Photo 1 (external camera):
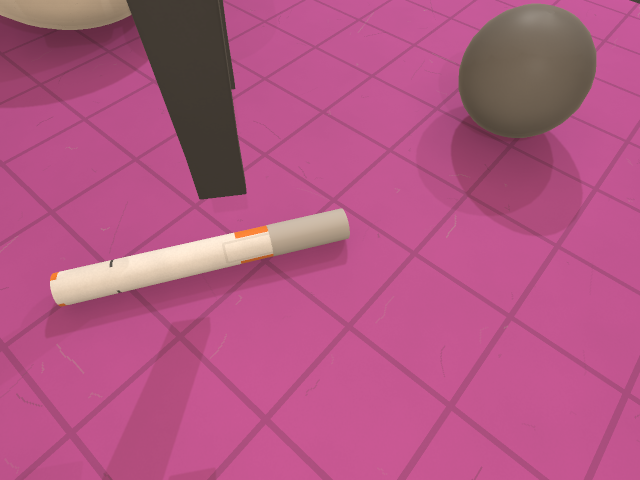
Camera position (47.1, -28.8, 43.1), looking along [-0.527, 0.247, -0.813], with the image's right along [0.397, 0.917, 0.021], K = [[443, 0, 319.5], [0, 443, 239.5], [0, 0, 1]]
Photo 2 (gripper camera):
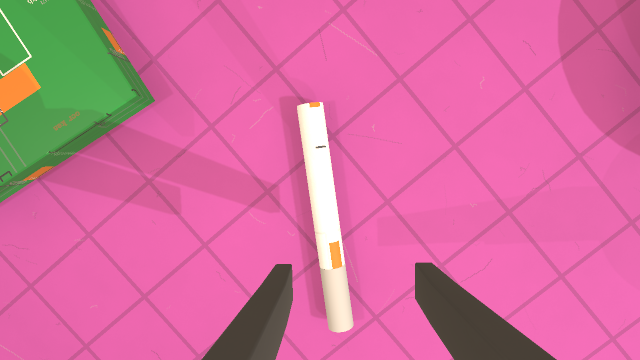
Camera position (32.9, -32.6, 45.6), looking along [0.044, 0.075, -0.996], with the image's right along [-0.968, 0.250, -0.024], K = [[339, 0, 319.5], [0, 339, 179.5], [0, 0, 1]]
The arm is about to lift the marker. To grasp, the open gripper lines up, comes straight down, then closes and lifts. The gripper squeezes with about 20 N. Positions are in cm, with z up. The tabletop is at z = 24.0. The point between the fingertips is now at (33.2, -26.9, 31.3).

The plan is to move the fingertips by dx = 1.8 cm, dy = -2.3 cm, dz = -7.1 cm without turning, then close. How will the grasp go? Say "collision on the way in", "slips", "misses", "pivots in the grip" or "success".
success
